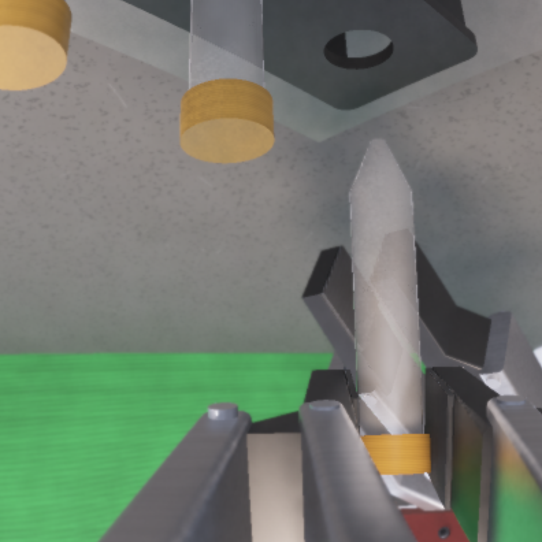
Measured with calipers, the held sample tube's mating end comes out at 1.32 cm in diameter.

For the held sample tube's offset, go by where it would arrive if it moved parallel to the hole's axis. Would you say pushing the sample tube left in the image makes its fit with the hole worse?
No

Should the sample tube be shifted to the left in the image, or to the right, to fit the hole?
It should be shifted to the left.

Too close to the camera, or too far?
Too far.

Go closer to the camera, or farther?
Closer.

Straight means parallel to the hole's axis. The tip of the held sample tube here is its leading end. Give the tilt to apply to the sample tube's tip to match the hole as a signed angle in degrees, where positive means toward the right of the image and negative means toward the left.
-2°

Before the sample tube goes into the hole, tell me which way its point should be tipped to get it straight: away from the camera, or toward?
Away
